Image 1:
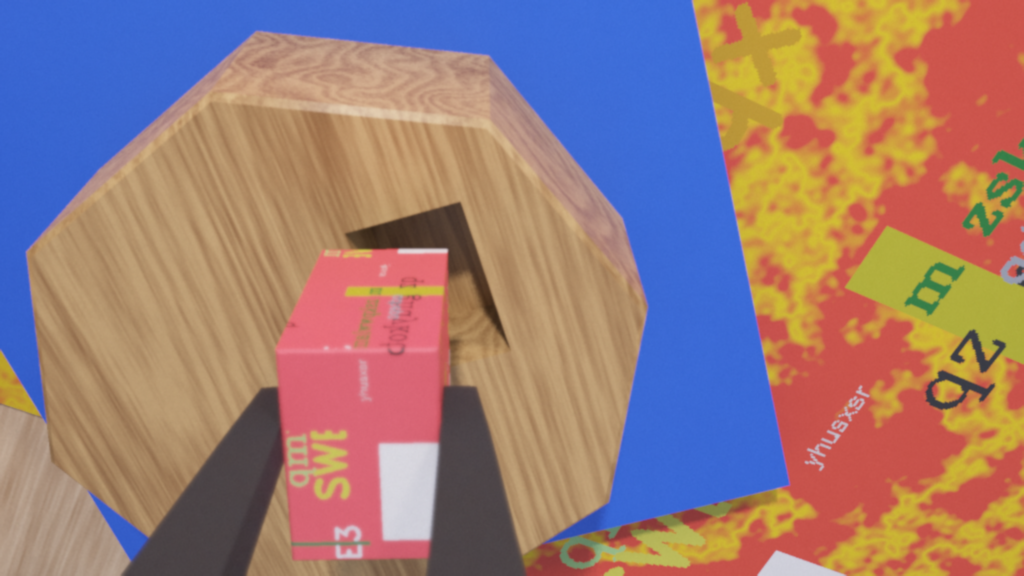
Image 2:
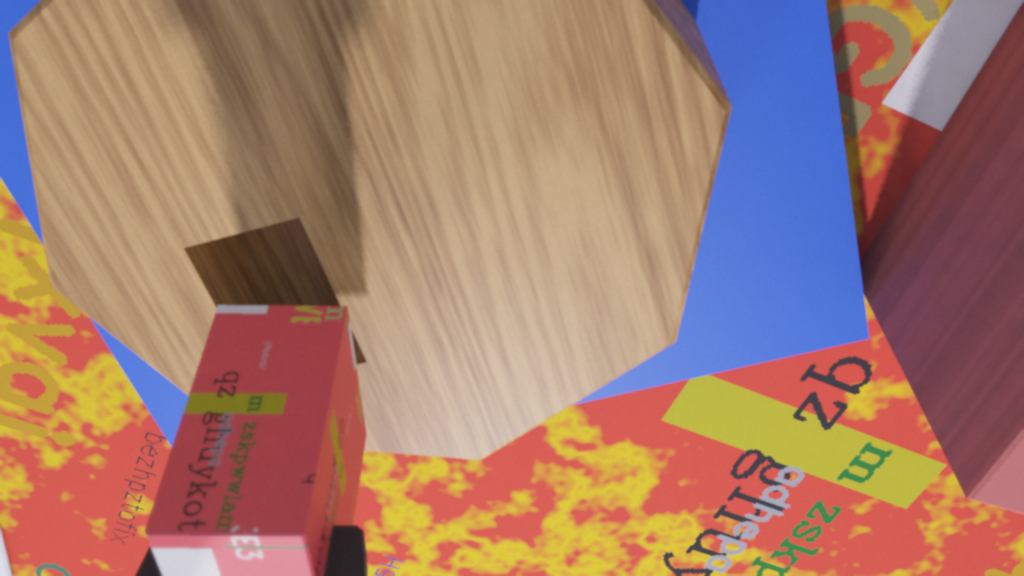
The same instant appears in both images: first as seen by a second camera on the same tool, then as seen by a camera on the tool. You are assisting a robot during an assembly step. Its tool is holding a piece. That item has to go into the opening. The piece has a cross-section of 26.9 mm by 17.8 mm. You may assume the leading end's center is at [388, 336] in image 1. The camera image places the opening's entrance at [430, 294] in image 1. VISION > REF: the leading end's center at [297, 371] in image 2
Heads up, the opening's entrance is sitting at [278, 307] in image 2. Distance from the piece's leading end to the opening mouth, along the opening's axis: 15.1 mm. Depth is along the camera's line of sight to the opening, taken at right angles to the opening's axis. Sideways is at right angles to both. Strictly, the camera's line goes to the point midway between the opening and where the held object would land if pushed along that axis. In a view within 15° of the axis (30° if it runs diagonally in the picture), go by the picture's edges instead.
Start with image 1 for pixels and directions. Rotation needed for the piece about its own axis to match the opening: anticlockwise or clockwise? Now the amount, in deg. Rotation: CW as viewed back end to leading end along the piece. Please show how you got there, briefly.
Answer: Across its leading end, its midline runs from [328, 337] to [449, 335]
Matched to the opening, that would run from [331, 352] to [446, 320]
So it's rolled about 16° clockwise
Answer: anticlockwise, 16°

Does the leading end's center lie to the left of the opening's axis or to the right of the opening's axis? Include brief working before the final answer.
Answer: Leading end at [388, 336], opening at [430, 294]
Gap along the axis ≈ 15.1 mm
Pushed straight in, it lands at [396, 288]
Its miss has a component of 34.8 px to the left
Scale that way ≈ 6.26 px/mm
Offset = 34.8 / 6.26 = 5.6 mm
Answer: left

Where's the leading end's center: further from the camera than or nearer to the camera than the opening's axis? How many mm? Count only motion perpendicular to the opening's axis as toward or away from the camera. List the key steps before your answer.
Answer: Image 1: leading end at [388, 336], opening at [430, 294]
Image 2: leading end at [297, 371], opening at [278, 307]
Let g be the gap along the axis, d the offset away from image 1's camera, and s the offset to the right in image 1
s ≈ -5.6 mm
In image 1 it looks 6.8 mm out along the axis: 0.48 g + 0.88 d + 0.03 s = 6.8
In image 2 it looks 8.1 mm out along the axis: 0.6 g - 0.78 d + 0.19 s = 8.1
Solving: g = 15.0 mm, d = -0.2 mm
Answer: nearer, 0.2 mm

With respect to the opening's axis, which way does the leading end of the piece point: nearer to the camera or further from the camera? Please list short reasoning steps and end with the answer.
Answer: If it were straight, the piece would be seen about 31° from end-on
It's seen about 22° from end-on
Its back end leans 31 - 22 = 9° nearer to the camera, so its leading end points further from the camera
Answer: further
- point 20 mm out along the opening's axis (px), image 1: [424, 360]
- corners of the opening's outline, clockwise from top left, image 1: [344, 233], [460, 201], [511, 351], [403, 379]
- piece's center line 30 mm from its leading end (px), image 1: [368, 430]
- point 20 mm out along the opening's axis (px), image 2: [251, 387]
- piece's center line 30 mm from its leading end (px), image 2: [257, 548]
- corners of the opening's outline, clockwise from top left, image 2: [183, 248], [299, 217], [367, 362], [260, 387]
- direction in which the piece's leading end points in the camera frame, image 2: [0.01, -0.67, 0.74]
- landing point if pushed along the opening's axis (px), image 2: [314, 312]

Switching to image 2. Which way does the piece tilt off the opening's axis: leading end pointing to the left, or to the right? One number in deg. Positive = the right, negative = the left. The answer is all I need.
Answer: -3

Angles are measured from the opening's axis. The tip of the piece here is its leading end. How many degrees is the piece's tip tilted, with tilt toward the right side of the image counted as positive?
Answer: -3°
